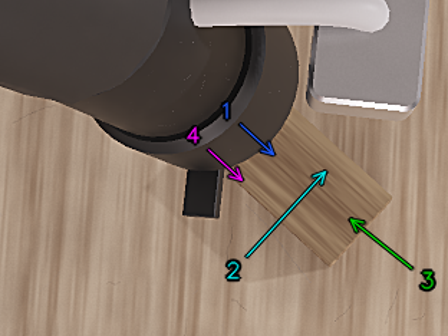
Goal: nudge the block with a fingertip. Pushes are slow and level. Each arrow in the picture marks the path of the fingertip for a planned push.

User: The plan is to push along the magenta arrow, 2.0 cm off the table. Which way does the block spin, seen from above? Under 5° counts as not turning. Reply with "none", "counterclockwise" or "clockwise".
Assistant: counterclockwise
